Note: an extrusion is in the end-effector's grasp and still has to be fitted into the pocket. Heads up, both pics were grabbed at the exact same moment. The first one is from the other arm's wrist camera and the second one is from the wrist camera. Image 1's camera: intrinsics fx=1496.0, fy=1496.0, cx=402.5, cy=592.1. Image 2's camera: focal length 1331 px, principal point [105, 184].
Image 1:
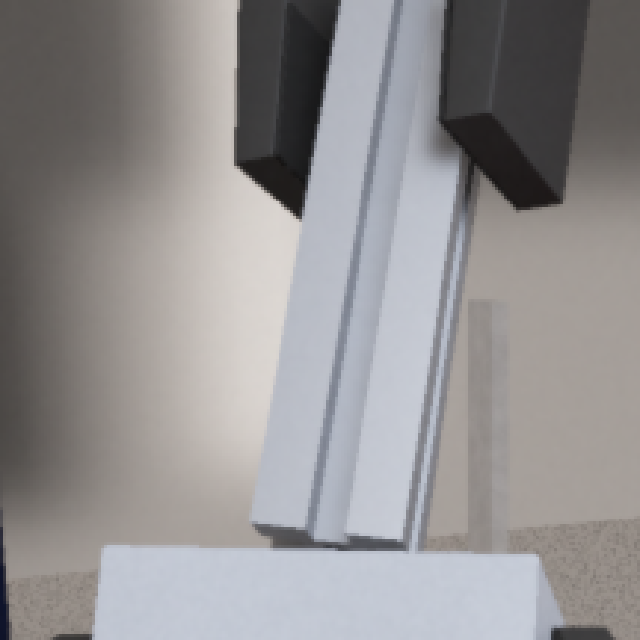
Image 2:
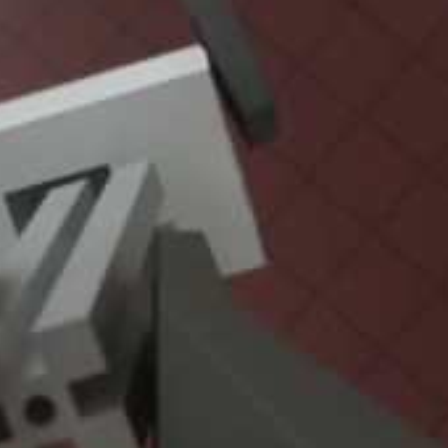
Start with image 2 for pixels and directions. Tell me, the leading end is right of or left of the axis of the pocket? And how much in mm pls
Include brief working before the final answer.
Leading end at [119, 223], pocket at [71, 230]
Gap along the axis ≈ 4.0 mm
Pushed straight in, it lands at [120, 216]
Its miss has a component of 48.2 px right
Scale that way ≈ 7.03 px/mm
Offset = 48.2 / 7.03 = 6.9 mm
So: right, 6.9 mm

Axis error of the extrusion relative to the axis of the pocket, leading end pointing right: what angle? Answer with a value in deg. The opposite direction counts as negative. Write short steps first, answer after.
Leading end at [119, 223]
50 mm back along its center line: [62, 358]
If it were straight, that would be at [101, 345]
The difference has a component of 39.3 px left
At about 9.74 px/mm, that's 39.3 / 9.74 = 4.0 mm
Its rear end leans asin(4.0 / 50) = 5° that way, so its leading end points right
So: 5

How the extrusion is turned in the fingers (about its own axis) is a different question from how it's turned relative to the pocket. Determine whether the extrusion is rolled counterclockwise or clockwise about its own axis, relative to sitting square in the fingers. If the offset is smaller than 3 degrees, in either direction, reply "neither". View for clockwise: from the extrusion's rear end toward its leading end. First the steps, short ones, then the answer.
Across its leading end, its midline runs from [69, 239] to [170, 207]
Square in the fingers, that would run from [65, 222] to [173, 225]
So it's rolled about 20° counterclockwise
So: counterclockwise

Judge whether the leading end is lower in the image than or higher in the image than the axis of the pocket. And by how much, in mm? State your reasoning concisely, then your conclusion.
Leading end at [119, 223], pocket at [71, 230]
Gap along the axis ≈ 4.0 mm
Pushed straight in, it lands at [120, 216]
Its miss has a component of 14.2 px up in the image
Scale that way ≈ 6.82 px/mm
Offset = 14.2 / 6.82 = 2.1 mm
So: higher, 2.1 mm

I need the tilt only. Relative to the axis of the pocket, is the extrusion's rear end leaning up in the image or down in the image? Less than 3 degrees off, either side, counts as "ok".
ok

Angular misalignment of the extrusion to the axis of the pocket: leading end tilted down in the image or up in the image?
up

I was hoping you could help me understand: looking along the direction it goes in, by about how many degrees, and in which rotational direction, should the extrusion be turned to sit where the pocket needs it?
3° clockwise

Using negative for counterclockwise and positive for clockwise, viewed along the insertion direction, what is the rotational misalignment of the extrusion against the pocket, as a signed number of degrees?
-3°

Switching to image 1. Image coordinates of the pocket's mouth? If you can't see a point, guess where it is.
[405, 591]

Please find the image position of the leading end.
[338, 550]

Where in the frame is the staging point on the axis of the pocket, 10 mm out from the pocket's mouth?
[411, 493]

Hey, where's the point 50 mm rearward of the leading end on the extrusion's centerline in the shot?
[411, 98]

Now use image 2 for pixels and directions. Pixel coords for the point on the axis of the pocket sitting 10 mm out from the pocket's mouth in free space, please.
[66, 249]

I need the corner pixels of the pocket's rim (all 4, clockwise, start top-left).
[3, 194], [108, 163], [140, 266], [36, 295]

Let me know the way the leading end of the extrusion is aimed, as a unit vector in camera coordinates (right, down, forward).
[0.13, -0.25, 0.96]

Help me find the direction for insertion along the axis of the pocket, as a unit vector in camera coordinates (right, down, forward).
[0.05, -0.22, 0.97]

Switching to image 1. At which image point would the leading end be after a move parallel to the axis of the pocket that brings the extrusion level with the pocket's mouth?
[335, 589]

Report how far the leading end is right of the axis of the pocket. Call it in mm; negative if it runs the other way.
-7.0

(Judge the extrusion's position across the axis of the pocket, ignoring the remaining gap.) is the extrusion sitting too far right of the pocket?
no
